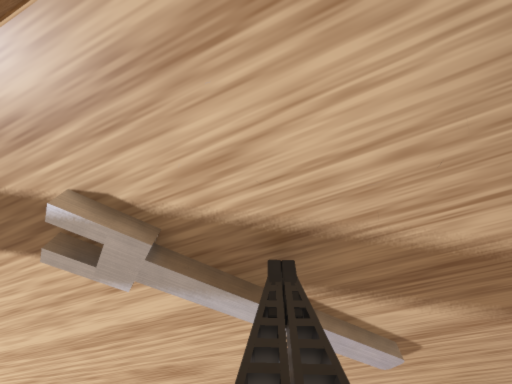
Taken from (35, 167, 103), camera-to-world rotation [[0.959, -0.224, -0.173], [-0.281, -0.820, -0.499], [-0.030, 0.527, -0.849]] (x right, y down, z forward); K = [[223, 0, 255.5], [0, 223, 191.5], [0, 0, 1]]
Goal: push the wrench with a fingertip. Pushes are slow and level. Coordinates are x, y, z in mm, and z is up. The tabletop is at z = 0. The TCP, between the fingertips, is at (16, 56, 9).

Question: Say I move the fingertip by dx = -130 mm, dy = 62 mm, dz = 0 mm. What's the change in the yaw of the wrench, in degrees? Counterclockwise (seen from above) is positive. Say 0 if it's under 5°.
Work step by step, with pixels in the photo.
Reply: The push goes from (280, 265) to (38, 233).
In the photo, it goes mostly left.
The center of mass is at (243, 300).
The push's line passes above the center of mass.
Pushing left, above the center of mass, turns it counterclockwise.
Answer: 14
